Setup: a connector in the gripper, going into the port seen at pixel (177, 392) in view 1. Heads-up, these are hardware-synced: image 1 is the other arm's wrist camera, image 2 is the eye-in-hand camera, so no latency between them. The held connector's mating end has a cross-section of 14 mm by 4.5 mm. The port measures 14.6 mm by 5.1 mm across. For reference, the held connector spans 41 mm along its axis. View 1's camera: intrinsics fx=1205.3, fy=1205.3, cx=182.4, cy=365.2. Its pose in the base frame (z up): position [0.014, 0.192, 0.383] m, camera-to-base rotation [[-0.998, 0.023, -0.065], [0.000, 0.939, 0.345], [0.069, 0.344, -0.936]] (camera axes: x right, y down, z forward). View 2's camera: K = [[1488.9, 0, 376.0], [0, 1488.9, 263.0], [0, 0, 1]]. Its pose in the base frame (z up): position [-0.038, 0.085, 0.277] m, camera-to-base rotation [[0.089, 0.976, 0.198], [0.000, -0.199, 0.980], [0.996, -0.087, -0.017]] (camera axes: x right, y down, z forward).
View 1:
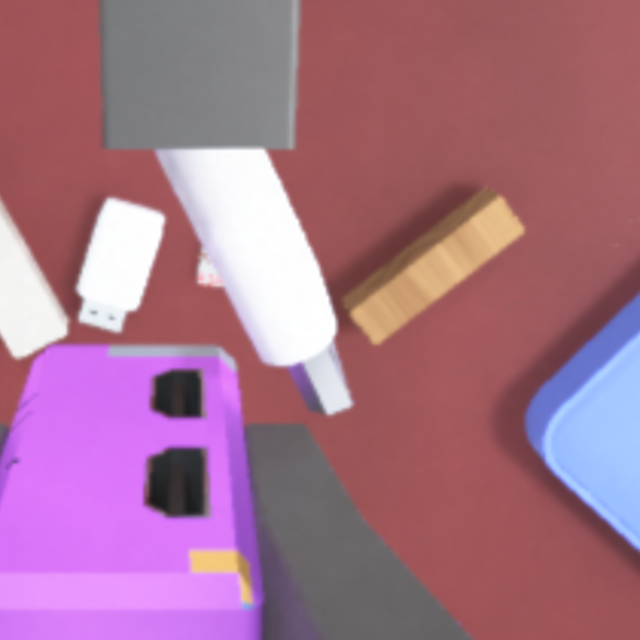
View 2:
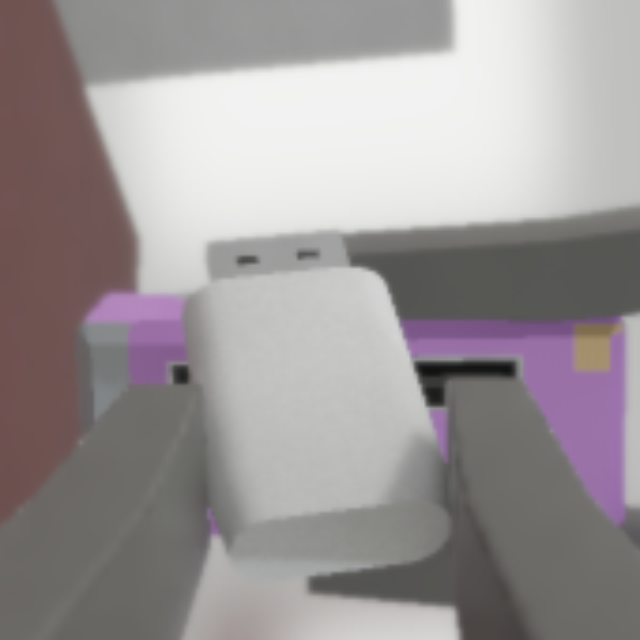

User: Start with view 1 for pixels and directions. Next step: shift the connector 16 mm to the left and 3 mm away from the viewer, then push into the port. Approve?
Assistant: No. Tilt the connector's rear end 24° to the right and 14° away from the viewer, pivoting on its tip. Then make that move, and push it straight in.
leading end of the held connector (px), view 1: x=323, y=379
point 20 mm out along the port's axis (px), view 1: x=177, y=216
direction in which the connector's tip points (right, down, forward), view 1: [0.42, 0.77, 0.48]
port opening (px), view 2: x=240, y=387
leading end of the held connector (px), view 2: x=272, y=250
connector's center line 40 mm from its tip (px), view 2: x=339, y=530
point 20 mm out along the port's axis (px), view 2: x=220, y=445
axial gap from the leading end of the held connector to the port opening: 3 mm
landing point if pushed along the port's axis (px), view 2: x=274, y=245
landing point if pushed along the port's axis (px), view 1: x=322, y=407
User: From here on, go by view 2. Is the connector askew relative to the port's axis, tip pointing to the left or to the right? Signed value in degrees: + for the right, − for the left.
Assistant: -12
